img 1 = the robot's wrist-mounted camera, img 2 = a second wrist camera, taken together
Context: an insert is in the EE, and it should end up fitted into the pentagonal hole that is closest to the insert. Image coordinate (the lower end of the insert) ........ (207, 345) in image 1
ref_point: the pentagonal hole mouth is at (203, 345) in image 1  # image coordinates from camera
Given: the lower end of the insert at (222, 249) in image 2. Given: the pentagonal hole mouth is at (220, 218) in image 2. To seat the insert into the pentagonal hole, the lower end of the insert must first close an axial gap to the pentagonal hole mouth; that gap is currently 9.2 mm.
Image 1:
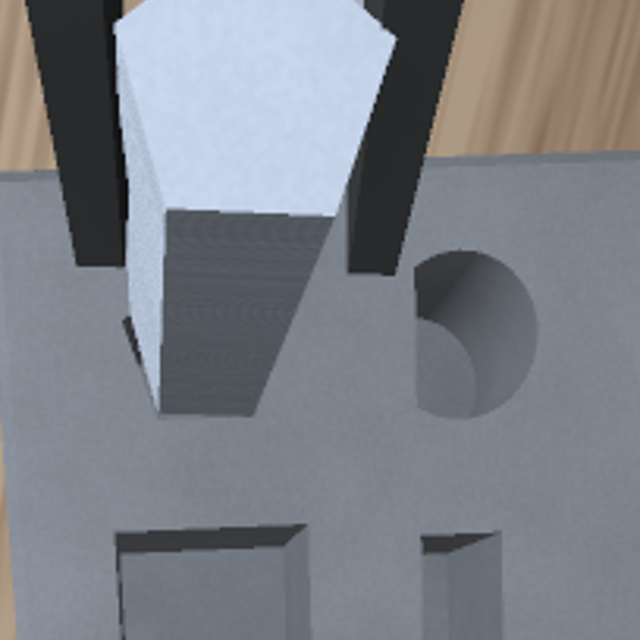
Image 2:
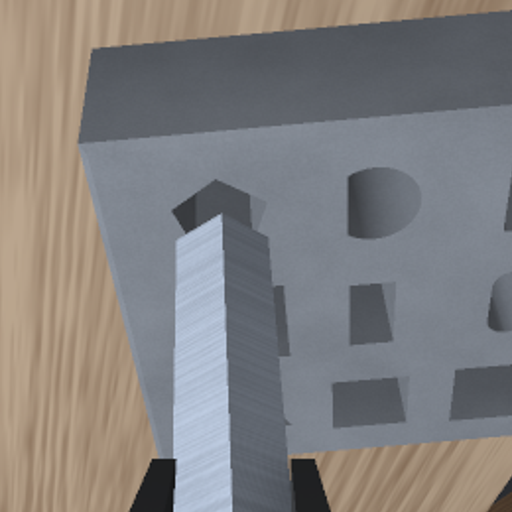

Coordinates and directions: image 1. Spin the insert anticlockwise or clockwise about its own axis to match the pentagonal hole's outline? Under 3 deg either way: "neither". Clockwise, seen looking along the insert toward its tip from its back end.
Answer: Anticlockwise
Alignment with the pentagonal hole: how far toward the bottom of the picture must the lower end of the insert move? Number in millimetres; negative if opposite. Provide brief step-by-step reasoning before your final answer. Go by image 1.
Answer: Tip at (207, 345), pentagonal hole at (203, 345)
Gap along the axis ≈ 9.2 mm
Pushed straight in, it lands at (204, 358)
Its miss has a component of 13.1 px toward the bottom of the picture
Scale that way ≈ 7.46 px/mm
Offset = 13.1 / 7.46 = 1.8 mm
Answer: -1.8
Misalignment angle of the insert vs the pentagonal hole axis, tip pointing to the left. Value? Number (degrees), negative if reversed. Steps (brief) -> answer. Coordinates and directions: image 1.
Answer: Tip at (207, 345)
50 mm back along its center line: (225, 241)
If it were straight, that would be at (225, 241)
The difference has a component of 0.0 px to the left
At about 9.54 px/mm, that's 0.0 / 9.54 = 0.0 mm
Its back end leans asin(0.0 / 50) = 0° that way
Answer: 0
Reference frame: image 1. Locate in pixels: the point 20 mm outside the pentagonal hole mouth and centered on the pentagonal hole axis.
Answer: (208, 312)
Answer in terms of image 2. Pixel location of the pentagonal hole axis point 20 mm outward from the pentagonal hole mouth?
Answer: (222, 276)
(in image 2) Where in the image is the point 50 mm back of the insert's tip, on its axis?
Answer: (229, 423)
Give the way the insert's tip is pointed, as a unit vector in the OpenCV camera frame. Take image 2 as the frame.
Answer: [-0.05, -0.69, 0.72]
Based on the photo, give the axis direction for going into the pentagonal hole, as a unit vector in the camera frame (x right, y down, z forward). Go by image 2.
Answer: [-0.05, -0.69, 0.72]
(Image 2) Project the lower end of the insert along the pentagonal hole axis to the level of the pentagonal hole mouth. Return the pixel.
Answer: (221, 223)
